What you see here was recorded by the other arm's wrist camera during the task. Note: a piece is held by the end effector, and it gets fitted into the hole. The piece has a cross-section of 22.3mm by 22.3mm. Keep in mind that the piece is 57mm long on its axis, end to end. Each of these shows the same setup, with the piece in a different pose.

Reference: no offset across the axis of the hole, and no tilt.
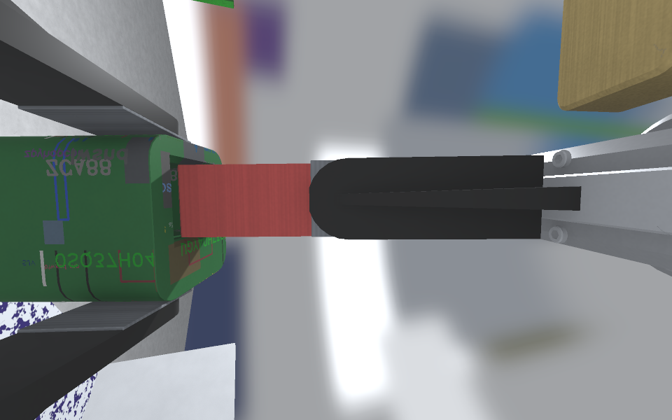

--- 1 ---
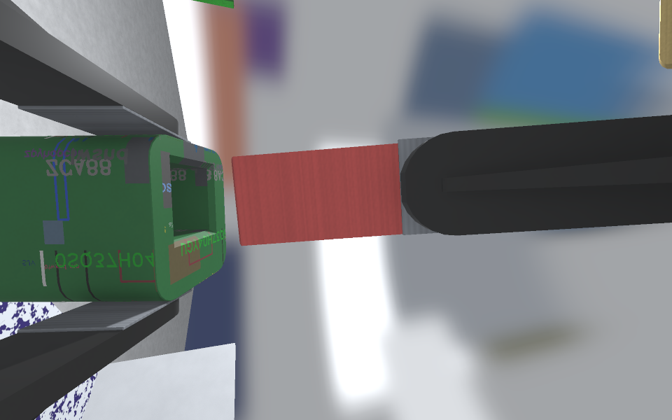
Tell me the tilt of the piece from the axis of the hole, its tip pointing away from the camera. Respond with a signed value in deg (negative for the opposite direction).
1
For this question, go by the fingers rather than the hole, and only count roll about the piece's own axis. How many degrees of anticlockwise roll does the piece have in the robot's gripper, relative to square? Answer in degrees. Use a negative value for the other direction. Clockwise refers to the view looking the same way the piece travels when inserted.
0
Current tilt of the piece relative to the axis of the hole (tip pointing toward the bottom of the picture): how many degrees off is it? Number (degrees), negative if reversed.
4
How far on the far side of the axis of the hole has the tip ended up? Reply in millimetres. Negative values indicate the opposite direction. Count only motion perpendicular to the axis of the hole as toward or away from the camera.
-15
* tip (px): (249, 200)
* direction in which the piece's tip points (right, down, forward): [-1.00, 0.08, 0.02]
